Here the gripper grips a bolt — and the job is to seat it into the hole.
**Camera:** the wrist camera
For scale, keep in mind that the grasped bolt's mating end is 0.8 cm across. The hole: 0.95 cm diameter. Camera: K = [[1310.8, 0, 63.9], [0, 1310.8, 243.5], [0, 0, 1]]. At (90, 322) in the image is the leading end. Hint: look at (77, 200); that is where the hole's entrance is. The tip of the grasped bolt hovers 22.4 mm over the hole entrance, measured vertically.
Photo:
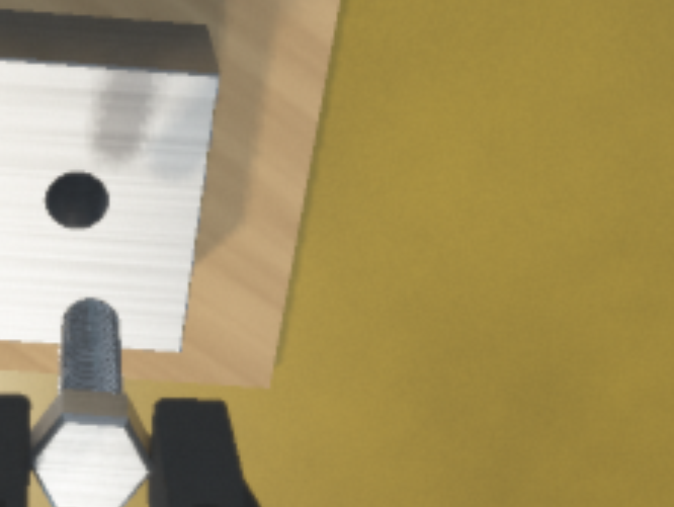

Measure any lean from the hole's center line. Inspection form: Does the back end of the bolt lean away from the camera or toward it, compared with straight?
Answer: The back end leans 5° toward the camera.
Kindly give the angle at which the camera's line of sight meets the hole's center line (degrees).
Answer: 26
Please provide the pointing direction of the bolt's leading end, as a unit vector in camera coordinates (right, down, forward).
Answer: [0.02, -0.40, 0.92]
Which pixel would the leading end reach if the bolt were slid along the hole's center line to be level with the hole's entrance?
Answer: (88, 243)
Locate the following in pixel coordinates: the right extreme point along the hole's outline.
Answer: (109, 200)
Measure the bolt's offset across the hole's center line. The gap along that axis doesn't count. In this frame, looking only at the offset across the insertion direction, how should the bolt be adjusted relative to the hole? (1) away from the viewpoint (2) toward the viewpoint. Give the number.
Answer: 2
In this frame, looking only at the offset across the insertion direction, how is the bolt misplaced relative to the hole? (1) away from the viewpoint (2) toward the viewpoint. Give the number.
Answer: 1
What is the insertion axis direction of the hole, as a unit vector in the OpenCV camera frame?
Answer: [0.01, -0.47, 0.88]
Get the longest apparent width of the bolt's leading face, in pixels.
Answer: 57
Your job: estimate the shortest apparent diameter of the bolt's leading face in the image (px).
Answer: 51
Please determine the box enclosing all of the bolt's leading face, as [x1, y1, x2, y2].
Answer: [61, 297, 119, 348]
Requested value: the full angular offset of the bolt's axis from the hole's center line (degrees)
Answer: 5
